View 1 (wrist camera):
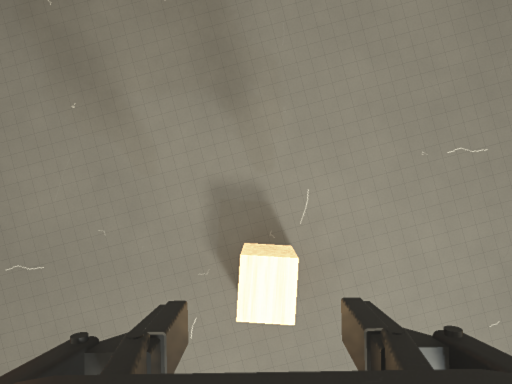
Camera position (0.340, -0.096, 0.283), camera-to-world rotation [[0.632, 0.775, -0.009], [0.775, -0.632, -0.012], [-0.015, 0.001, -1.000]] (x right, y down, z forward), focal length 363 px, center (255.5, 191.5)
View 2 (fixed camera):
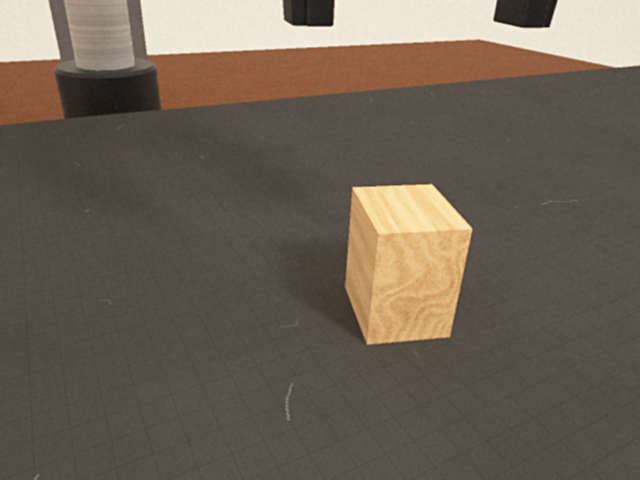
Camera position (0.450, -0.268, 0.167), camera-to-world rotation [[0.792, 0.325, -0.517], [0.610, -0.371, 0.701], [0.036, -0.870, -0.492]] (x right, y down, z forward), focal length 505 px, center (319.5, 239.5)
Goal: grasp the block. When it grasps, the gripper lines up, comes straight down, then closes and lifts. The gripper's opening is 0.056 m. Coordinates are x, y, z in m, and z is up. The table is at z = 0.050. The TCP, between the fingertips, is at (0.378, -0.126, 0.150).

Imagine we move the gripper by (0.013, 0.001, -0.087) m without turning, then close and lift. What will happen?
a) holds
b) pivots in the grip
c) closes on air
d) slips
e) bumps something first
a

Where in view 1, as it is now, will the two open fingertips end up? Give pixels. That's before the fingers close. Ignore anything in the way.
(231, 287) and (324, 285)
